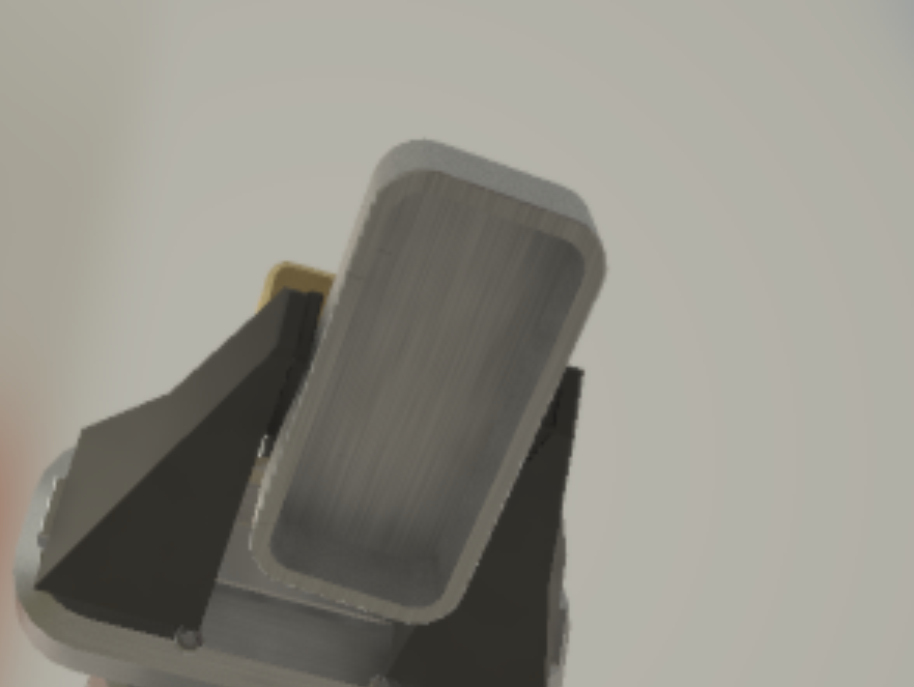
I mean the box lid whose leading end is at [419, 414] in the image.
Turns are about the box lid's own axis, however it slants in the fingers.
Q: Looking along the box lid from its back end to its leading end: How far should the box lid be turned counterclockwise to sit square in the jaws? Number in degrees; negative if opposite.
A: -3
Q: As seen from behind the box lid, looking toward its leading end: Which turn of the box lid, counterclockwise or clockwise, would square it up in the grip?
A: Clockwise
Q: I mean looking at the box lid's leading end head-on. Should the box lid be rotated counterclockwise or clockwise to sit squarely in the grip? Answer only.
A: Counterclockwise
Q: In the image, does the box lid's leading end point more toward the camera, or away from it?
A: Toward
